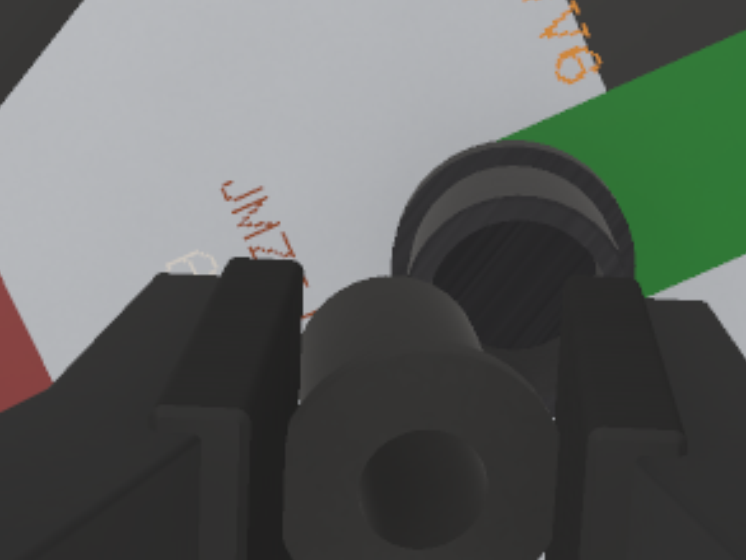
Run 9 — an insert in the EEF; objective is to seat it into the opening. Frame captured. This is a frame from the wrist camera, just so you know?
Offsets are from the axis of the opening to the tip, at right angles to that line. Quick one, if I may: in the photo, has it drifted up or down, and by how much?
Up, 1 mm
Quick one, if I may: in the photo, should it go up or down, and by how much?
Down, 1 mm
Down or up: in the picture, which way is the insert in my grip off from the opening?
up
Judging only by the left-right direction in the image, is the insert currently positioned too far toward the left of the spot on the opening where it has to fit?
Yes
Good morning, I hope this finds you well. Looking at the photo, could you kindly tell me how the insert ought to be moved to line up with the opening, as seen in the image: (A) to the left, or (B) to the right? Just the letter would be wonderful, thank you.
B
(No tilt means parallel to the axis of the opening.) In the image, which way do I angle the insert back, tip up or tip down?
Tip down
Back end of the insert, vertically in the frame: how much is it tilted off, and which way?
8°, down
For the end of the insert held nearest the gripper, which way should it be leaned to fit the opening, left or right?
left
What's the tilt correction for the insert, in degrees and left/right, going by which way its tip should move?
8° right
